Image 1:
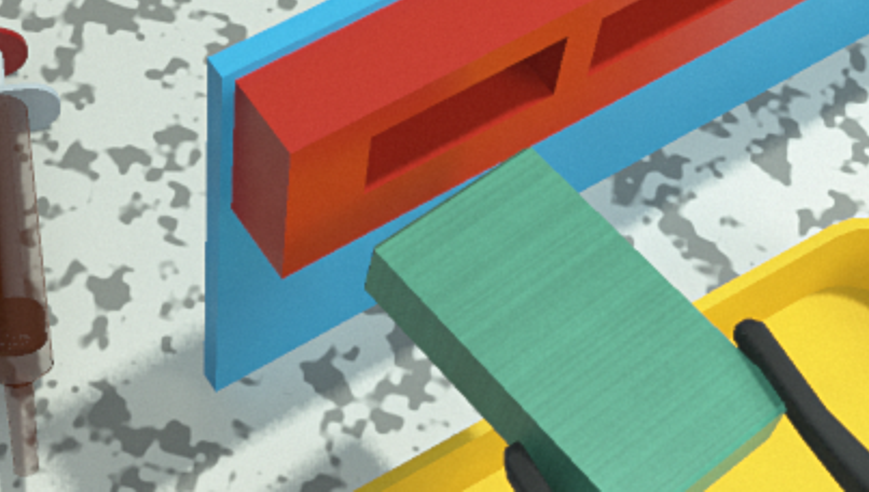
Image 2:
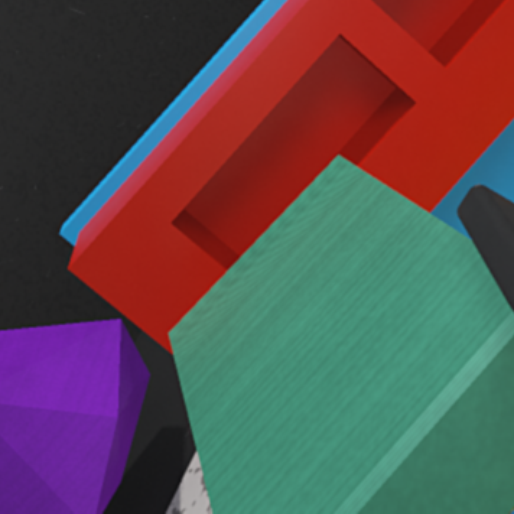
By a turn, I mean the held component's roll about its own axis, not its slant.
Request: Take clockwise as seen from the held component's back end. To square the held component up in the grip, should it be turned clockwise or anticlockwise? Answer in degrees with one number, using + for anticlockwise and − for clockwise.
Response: 16
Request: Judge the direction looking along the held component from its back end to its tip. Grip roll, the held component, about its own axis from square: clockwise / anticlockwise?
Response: clockwise
